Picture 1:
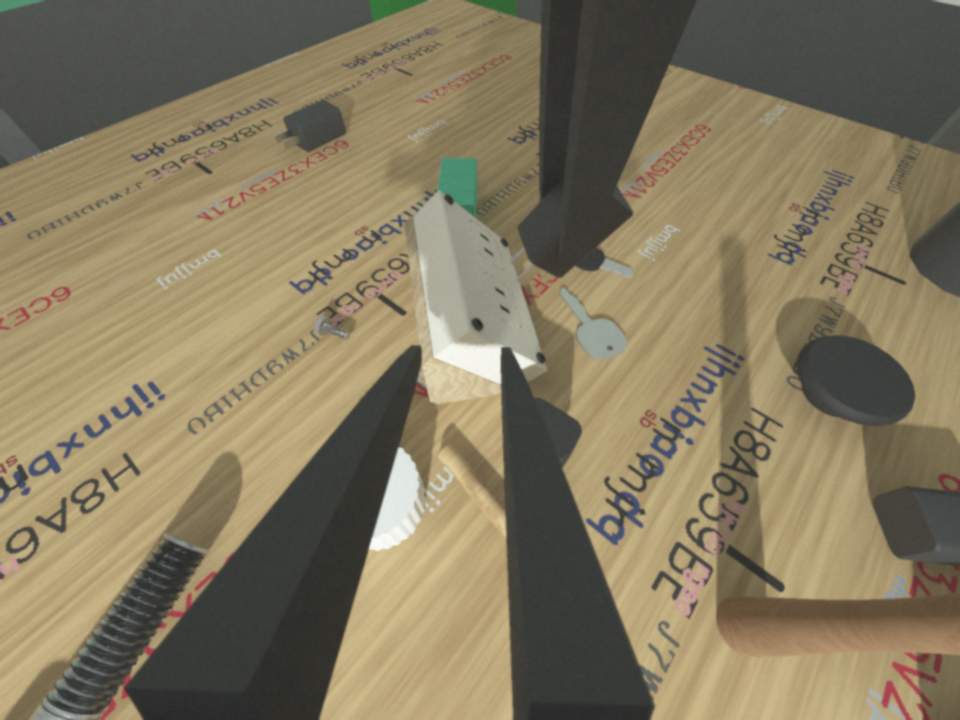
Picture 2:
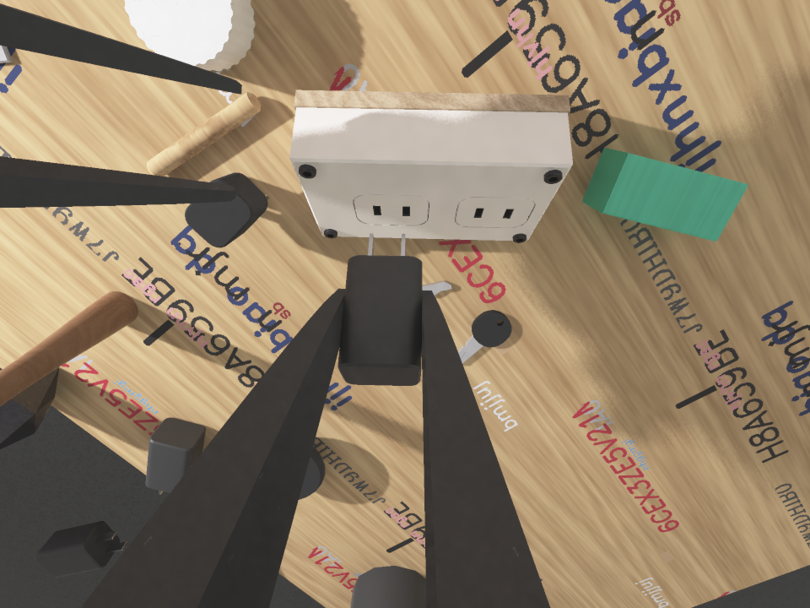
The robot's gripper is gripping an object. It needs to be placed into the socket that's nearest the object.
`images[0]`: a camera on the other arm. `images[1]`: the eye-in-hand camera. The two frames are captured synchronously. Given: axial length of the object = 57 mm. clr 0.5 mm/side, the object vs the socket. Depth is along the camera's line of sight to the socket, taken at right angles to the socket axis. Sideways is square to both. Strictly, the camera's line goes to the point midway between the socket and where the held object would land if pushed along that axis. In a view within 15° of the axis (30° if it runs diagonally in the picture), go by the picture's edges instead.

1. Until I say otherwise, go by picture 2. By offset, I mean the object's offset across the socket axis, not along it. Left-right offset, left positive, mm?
1.1 mm
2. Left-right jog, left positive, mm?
-1.1 mm
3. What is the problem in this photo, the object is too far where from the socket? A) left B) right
A
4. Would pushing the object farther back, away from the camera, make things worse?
No
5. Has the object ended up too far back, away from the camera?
No
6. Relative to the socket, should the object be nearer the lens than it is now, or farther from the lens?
Farther
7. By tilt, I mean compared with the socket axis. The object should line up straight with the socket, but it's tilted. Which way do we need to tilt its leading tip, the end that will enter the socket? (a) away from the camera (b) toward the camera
b
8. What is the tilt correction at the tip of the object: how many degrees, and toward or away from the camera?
8.0° toward the camera
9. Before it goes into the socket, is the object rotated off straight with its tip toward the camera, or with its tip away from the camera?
It's rotated with its tip away from the camera.
